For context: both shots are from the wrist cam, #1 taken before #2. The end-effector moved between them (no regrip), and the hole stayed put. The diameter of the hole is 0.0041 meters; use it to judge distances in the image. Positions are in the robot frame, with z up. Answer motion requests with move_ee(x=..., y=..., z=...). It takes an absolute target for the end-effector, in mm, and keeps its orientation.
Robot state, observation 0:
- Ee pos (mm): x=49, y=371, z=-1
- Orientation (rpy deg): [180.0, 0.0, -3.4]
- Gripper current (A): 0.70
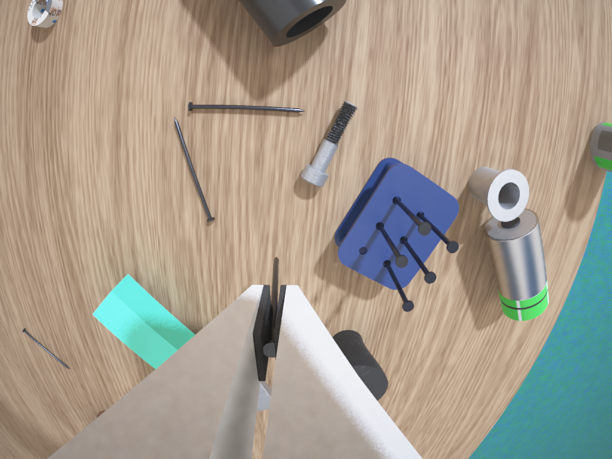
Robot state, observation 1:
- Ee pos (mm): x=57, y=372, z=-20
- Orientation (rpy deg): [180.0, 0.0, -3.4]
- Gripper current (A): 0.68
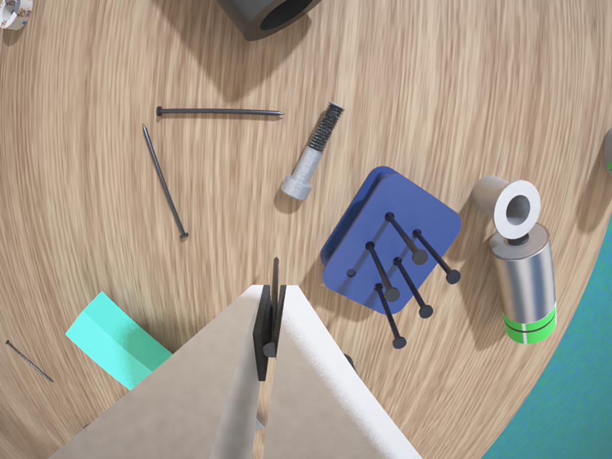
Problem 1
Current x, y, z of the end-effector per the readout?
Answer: x=57, y=372, z=-20
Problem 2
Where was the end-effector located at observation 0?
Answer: x=49, y=371, z=-1
